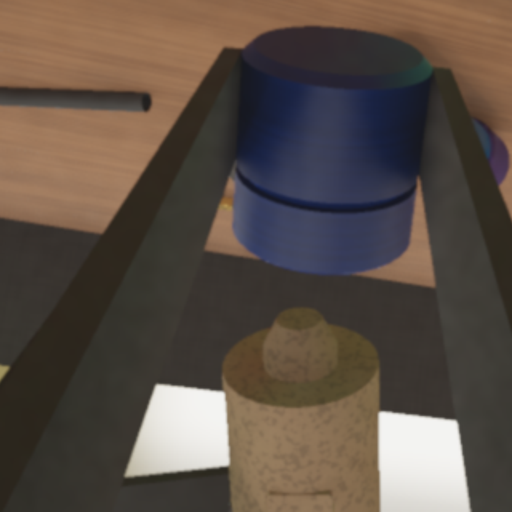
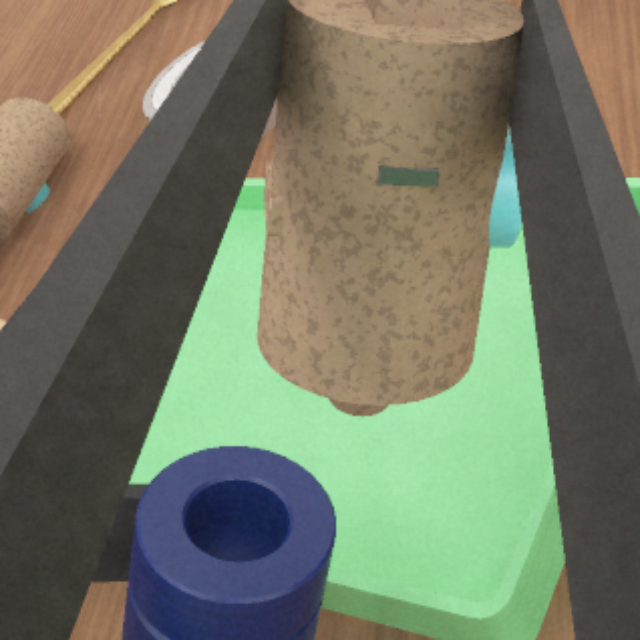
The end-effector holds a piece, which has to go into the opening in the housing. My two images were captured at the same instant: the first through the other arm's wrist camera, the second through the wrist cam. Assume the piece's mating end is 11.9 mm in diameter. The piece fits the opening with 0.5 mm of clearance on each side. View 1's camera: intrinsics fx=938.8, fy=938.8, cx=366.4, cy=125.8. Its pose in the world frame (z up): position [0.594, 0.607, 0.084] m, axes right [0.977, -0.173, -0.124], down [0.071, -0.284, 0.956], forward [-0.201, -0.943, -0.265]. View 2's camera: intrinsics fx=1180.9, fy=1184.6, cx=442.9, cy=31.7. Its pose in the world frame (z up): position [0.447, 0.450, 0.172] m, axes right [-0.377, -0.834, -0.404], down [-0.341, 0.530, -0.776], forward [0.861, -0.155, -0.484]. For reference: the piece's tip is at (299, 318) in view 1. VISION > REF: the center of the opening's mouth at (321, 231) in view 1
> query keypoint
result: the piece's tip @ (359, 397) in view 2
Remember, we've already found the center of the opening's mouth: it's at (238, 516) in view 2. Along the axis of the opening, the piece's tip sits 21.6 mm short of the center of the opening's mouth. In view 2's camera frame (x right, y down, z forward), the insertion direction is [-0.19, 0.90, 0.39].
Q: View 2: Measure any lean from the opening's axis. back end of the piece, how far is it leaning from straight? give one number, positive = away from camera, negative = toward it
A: +6°
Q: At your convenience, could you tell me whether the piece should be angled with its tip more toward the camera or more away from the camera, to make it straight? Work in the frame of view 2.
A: Away
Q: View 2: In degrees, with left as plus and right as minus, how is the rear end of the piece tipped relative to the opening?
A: +4°
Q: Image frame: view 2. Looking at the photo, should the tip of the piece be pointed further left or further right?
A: It should be pointed further left.
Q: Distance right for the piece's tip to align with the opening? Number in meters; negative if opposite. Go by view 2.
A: -0.0118
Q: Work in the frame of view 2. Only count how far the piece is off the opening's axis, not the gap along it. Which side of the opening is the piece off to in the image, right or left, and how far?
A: Right, 11.8 mm
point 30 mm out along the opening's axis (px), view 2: (270, 322)
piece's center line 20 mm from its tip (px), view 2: (377, 245)
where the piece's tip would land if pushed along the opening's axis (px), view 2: (331, 533)
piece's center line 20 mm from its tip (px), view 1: (303, 426)
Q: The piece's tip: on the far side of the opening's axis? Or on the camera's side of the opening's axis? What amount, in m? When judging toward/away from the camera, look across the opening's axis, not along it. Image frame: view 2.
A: 0.0002 m to the camera's side
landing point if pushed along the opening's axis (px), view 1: (309, 195)
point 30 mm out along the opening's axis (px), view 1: (305, 409)
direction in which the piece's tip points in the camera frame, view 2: [-0.12, 0.95, 0.30]
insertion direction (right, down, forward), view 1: [0.10, -0.93, -0.35]
